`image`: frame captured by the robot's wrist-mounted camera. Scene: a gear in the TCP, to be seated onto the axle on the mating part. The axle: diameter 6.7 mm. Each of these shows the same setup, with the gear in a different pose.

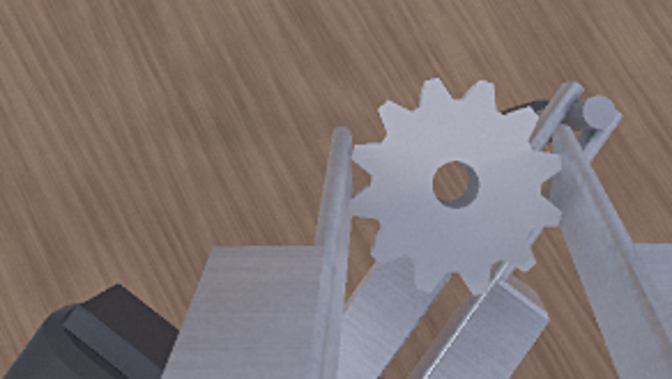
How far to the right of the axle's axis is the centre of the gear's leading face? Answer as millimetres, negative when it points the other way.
-31.9
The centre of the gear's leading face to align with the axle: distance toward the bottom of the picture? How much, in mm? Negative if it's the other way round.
-13.1
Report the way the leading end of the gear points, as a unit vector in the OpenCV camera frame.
[0.01, 0.14, 0.99]

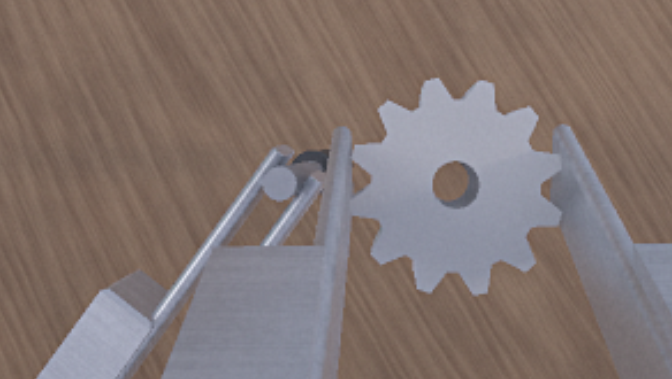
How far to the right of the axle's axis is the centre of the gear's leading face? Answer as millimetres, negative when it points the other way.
32.7
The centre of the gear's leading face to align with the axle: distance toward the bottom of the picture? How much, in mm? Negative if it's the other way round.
1.2
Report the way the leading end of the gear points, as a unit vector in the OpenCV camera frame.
[0.01, 0.14, 0.99]

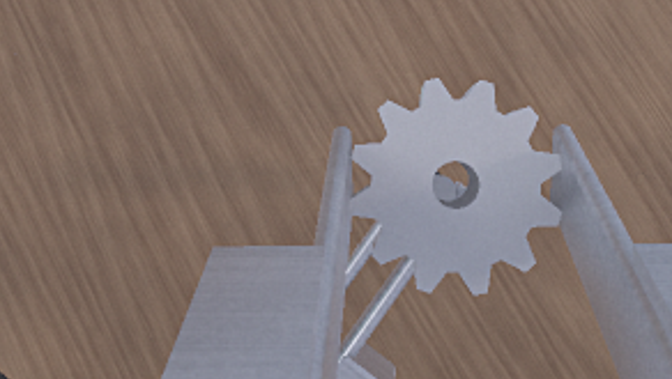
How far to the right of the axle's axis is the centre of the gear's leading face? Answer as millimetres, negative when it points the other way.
0.0
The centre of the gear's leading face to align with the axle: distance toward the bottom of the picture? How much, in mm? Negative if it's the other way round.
2.5
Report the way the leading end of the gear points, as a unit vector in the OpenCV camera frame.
[0.01, 0.14, 0.99]

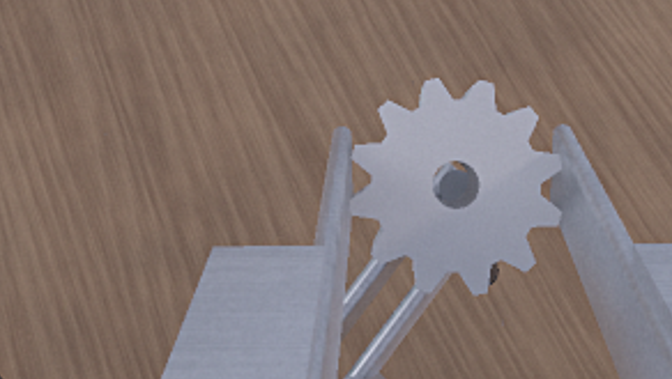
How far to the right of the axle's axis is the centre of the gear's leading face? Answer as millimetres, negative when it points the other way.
-1.2
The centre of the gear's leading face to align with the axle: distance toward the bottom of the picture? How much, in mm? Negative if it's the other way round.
0.2
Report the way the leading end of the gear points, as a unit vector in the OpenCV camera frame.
[0.01, 0.14, 0.99]

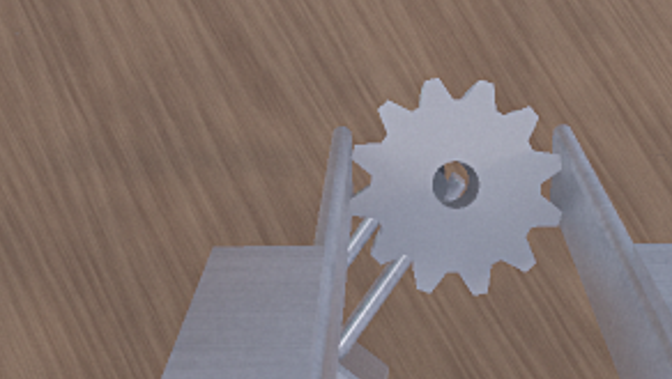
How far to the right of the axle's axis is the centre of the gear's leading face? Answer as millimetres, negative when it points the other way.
2.9
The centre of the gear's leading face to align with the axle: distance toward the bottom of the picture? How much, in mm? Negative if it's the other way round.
1.5
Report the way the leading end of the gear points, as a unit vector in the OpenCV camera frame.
[0.01, 0.14, 0.99]

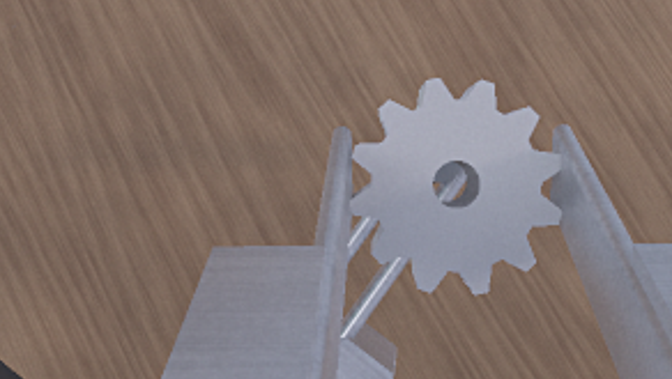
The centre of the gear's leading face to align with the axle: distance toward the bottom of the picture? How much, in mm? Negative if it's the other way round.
-2.4
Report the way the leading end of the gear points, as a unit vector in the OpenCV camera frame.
[-0.01, 0.15, 0.99]

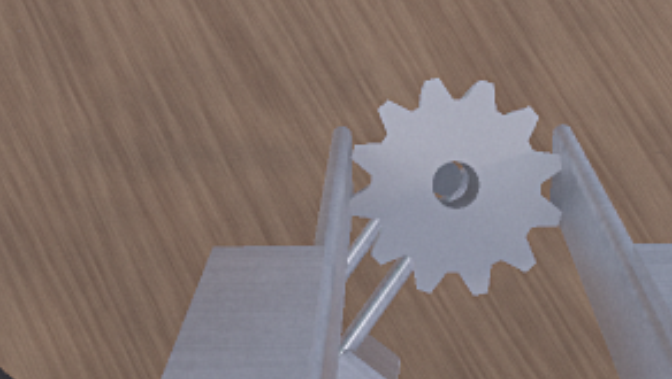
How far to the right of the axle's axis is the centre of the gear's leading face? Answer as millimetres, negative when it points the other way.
0.0
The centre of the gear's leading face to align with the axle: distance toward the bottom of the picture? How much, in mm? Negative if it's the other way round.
0.0
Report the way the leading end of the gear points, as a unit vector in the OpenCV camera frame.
[0.01, 0.14, 0.99]
